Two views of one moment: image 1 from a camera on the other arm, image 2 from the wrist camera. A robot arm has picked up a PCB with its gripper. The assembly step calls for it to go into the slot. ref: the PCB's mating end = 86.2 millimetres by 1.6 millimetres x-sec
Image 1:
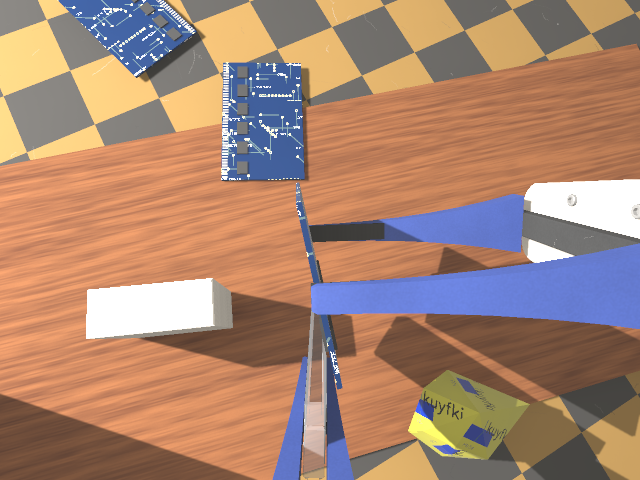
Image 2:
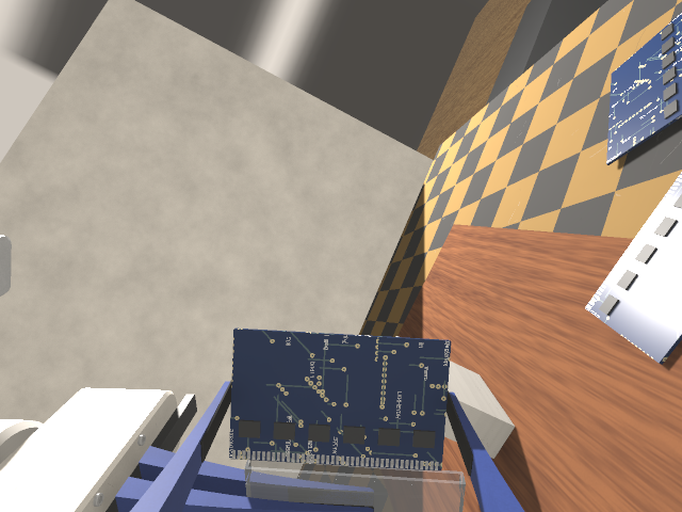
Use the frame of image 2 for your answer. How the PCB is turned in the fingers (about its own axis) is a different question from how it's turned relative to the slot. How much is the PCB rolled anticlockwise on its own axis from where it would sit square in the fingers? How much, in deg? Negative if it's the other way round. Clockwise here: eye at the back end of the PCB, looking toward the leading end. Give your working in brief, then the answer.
Across its leading end, its midline runs from x=234, y=458 to x=436, y=470
Square in the fingers, that would run from x=234, y=458 to x=436, y=470
So it's rolled about 0°
Answer: 0
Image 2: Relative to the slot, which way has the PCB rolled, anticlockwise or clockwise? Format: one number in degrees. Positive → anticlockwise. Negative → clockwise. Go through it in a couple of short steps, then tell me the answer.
Across its leading end, its midline runs from x=234, y=458 to x=436, y=470
Matched to the slot, that would run from x=236, y=454 to x=437, y=474
So it's rolled about 4° anticlockwise
Answer: 4
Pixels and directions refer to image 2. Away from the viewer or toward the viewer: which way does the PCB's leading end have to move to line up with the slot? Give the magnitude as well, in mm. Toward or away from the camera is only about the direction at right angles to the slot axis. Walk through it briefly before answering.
Image 2: leading end at x=335, y=464, slot at x=353, y=470
Image 1: leading end at x=328, y=327, slot at x=317, y=333
Let g be the gap along the axis, d the offset away from image 2's camera, and s the offset to the right in image 2
s ≈ -7.4 mm
In image 2 it looks 2.0 mm out along the axis: 0.72 g + 0.7 d + 0.02 s = 2.0
In image 1 it looks 4.0 mm across the axis (right is positive): -1.0 d - 0.07 s = 4.0
Solving: g = 6.4 mm, d = -3.5 mm
Answer: away, 3.5 mm
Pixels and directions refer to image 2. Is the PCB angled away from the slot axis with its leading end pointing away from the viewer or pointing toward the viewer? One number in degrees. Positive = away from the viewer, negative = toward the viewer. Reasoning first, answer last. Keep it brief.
If it were straight, the PCB would be seen about 47° from end-on
It's seen about 60° from end-on
Its back end leans 60 - 47 = 13° away from the viewer, so its leading end points toward the viewer
Answer: -13
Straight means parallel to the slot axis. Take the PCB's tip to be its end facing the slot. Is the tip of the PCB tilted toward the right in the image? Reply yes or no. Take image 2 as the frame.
no
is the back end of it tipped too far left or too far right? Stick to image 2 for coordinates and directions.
right
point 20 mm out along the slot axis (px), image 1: x=319, y=286
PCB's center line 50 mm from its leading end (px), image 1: x=300, y=199
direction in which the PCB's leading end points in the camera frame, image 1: [0.21, 0.96, 0.19]
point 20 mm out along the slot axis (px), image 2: x=353, y=430
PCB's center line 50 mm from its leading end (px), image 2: x=341, y=343
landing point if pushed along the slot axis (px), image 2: x=335, y=476
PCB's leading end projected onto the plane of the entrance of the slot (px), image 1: x=327, y=342
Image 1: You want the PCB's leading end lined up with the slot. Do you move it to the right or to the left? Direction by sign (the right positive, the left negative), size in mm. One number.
-4.1
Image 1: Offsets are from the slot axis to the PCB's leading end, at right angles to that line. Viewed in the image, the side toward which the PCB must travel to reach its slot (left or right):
Left
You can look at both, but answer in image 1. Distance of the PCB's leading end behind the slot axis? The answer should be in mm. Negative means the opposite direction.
-7.1
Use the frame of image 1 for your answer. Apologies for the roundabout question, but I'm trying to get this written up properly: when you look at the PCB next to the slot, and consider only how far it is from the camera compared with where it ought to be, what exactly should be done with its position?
Move it farther from the camera
